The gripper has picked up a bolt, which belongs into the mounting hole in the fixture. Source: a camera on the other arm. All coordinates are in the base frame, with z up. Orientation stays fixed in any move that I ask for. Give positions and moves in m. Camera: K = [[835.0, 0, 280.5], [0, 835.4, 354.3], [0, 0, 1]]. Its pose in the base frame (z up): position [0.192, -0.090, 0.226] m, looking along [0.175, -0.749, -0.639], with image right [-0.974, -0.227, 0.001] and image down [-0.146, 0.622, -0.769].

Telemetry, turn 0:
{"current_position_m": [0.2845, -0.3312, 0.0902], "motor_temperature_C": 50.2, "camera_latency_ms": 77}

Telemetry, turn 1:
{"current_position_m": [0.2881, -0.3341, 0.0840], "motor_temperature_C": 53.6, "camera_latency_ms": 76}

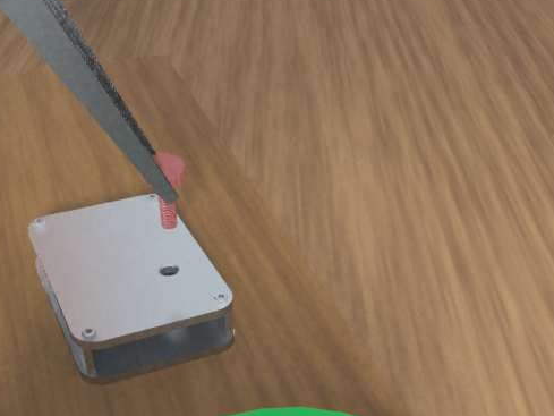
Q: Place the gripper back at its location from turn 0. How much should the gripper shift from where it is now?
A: [-0.0036, 0.0029, 0.0062]
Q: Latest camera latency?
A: 76 ms
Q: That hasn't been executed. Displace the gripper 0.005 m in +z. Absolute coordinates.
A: [0.2881, -0.3341, 0.0890]
